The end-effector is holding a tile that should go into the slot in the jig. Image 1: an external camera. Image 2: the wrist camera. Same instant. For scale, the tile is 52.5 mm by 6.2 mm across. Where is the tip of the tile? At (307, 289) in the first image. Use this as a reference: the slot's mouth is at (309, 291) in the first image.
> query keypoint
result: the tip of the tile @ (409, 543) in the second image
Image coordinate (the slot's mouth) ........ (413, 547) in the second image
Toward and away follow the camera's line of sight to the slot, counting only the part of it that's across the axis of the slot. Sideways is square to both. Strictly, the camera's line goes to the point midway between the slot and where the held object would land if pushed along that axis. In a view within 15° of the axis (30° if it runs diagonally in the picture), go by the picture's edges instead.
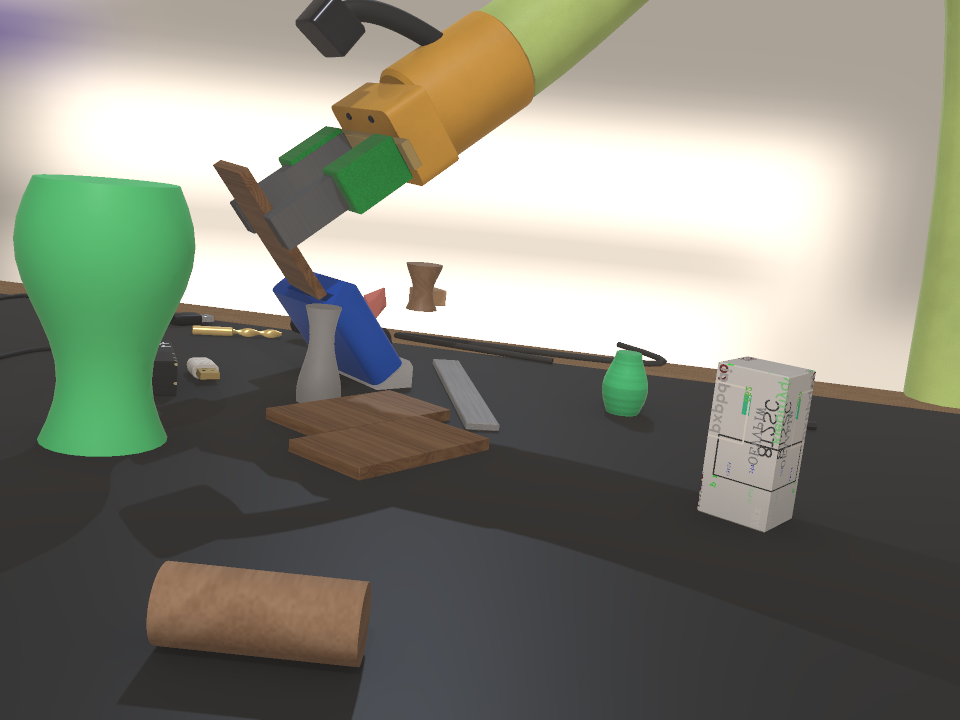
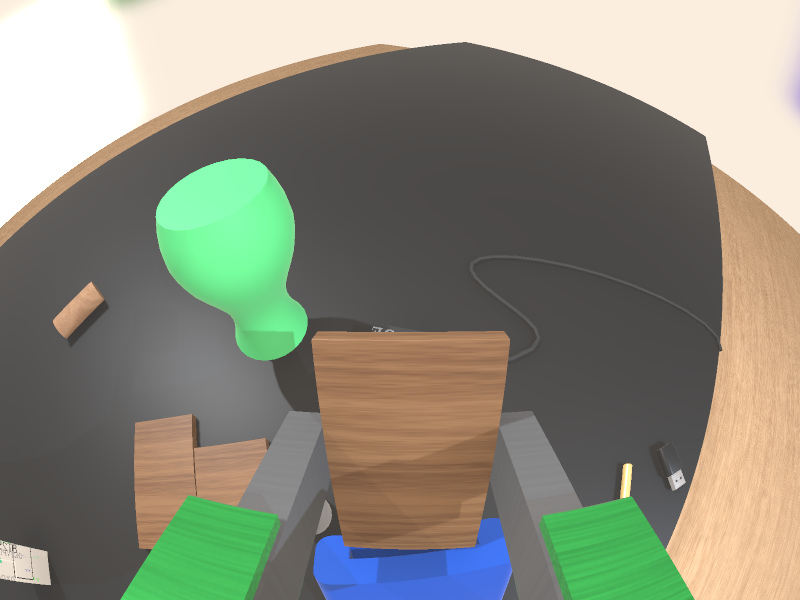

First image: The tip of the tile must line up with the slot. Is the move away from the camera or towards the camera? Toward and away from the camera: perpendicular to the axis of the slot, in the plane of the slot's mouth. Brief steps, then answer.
The first image: tip at (307, 289), slot at (309, 291)
The second image: tip at (409, 543), slot at (413, 547)
Let g be the gap along the axis, d the offset away from the first image's camera, and s the offset to the right in the first image
s ≈ 0.0 mm
In the first image it looks 1.7 mm out along the axis: 0.92 g + 0.4 d = 1.7
In the second image it looks -1.6 mm across the axis (right is positive): 0.97 d - 0.25 s = -1.6
Solving: g = 2.6 mm, d = -1.6 mm
Answer: away
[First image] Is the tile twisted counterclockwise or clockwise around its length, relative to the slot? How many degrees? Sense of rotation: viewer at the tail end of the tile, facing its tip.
clockwise, 7 degrees
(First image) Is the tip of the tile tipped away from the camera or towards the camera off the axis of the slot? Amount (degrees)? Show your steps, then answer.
Tip at (307, 289)
50 mm back along its center line: (266, 224)
If it were straight, that would be at (267, 225)
The difference has a component of 1.2 px away from the camera
At about 0.55 px/mm, that's 1.2 / 0.55 = 2.2 mm
Its tail end leans asin(2.2 / 50) = 3° that way, so its tip points towards the camera
Answer: towards, 3 degrees
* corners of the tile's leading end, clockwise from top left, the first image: (289, 284), (297, 278), (327, 294), (319, 300)
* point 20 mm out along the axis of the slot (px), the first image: (293, 266)
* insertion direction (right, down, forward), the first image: [0.40, 0.74, 0.53]
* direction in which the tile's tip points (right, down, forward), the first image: [0.42, 0.76, 0.50]
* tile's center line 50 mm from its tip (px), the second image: (410, 457)
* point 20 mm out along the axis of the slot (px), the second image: (412, 519)
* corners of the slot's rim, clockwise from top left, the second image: (349, 546), (474, 532), (478, 543), (349, 558)
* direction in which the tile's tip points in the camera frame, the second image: [0.01, 0.97, 0.26]
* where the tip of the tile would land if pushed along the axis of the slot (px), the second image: (409, 547)
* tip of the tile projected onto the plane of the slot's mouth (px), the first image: (309, 292)
